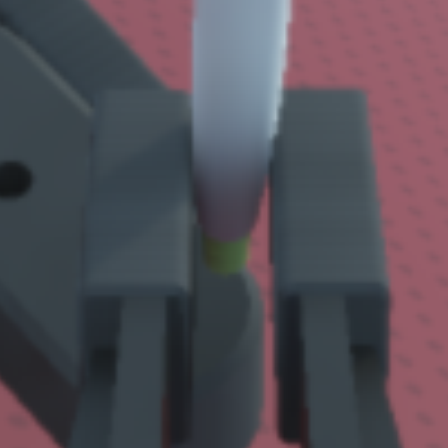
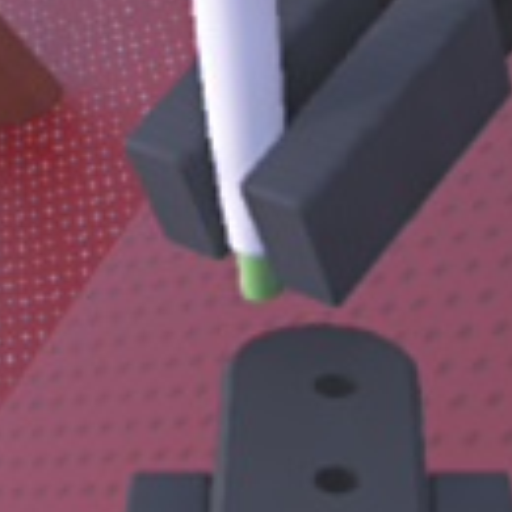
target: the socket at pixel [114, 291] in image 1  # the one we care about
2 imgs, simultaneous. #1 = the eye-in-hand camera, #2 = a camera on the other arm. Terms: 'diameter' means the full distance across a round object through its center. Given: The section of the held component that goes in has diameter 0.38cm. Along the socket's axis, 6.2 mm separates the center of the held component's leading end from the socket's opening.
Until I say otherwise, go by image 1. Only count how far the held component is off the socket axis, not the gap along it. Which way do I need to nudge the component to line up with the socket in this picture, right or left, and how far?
Left, 9.2 mm

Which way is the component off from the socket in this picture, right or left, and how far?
Right, 9.2 mm

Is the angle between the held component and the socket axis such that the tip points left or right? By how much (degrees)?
Left, 3°

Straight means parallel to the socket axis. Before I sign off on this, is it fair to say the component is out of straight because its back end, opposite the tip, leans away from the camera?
Yes

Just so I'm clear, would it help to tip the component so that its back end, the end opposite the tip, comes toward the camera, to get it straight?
Yes

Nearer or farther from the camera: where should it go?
farther

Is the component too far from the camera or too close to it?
Too close to the camera, by 1.3 mm.
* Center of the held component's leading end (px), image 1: (224, 256)
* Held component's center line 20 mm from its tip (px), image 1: (235, 96)
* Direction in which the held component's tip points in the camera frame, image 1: [-0.06, 0.64, 0.77]
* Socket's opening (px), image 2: (335, 385)
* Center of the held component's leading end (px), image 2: (262, 290)
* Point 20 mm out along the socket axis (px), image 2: (336, 187)
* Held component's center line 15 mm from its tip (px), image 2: (248, 141)
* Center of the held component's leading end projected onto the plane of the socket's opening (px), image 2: (263, 348)
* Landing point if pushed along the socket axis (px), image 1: (225, 298)
